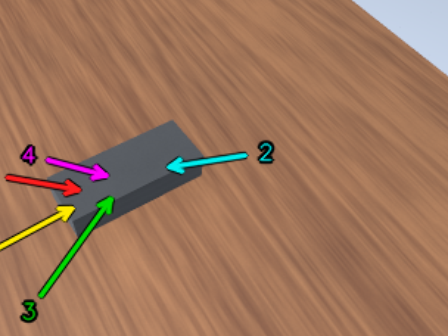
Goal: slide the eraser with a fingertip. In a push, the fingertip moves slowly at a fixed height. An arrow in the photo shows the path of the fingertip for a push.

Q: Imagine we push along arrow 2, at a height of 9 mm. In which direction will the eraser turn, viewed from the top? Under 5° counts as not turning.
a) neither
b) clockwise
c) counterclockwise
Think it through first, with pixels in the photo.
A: The push goes from [245, 155] to [169, 167].
In the photo, it goes mostly left.
The center of mass is at [127, 176].
The push's line passes through the center of mass.
Pushing left, through the center of mass, slides it with almost no turn.
Answer: a
